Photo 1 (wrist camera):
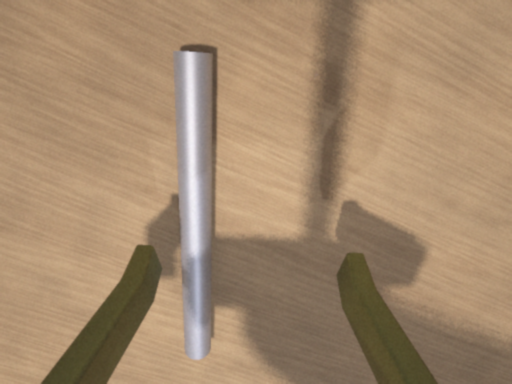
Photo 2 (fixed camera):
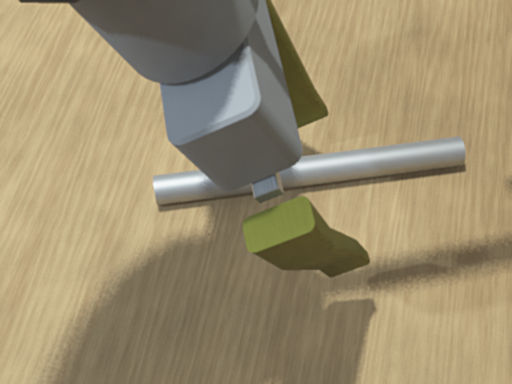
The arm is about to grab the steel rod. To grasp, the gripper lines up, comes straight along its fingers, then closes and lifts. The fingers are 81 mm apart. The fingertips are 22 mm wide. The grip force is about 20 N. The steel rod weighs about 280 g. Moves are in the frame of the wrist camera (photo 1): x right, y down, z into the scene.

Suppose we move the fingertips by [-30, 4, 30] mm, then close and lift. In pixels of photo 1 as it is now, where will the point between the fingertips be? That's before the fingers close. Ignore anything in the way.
[195, 255]

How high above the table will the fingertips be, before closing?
10 mm

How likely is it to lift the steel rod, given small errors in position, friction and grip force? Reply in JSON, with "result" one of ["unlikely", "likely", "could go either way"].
{"result": "likely"}

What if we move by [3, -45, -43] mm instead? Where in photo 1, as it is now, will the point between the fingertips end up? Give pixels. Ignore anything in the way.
[257, 144]

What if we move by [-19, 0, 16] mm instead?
[212, 254]

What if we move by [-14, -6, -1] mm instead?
[219, 249]

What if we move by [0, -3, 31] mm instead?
[251, 243]
